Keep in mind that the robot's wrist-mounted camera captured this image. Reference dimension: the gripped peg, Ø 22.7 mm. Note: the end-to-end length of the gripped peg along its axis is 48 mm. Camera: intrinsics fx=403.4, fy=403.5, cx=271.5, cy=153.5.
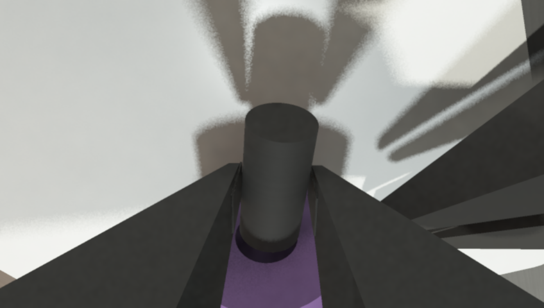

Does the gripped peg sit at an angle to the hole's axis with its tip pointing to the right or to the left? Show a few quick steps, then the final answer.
Tip at (269, 228)
30 mm back along its center line: (276, 166)
If it were straight, that would be at (270, 172)
The difference has a component of 6.3 px to the right
At about 3.03 px/mm, that's 6.3 / 3.03 = 2.1 mm
Its rear end leans asin(2.1 / 30) = 4° that way, so its tip points to the left
Final answer: Left
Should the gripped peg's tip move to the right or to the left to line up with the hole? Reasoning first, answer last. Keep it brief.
Tip at (269, 228), hole at (266, 235)
Gap along the axis ≈ 2.4 mm
Pushed straight in, it lands at (269, 232)
Its miss has a component of 3.0 px to the right
Scale that way ≈ 2.63 px/mm
Offset = 3.0 / 2.63 = 1.1 mm
Final answer: Left
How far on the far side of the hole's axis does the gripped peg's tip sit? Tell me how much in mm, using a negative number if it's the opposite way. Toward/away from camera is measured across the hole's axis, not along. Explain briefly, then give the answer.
Tip at (269, 228), hole at (266, 235)
Gap along the axis ≈ 2.4 mm
Pushed straight in, it lands at (269, 232)
Its miss has a component of 3.8 px further from the camera
Scale that way ≈ 2.16 px/mm
Offset = 3.8 / 2.16 = 1.8 mm
Final answer: 1.8
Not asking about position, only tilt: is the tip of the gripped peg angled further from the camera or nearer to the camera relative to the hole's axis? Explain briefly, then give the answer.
If it were straight, the gripped peg would be seen about 37° from end-on
It's seen about 43° from end-on
Its rear end leans 43 - 37 = 6° further from the camera, so its tip points nearer to the camera
Final answer: Nearer
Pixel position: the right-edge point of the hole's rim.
(297, 236)
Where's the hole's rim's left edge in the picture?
(235, 235)
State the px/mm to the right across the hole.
2.6
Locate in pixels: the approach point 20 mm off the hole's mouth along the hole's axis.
(266, 201)
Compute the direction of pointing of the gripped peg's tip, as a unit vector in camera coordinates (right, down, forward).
[-0.08, 0.80, 0.60]
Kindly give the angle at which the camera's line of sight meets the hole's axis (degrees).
36 degrees
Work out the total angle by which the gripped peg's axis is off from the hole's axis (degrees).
7 degrees
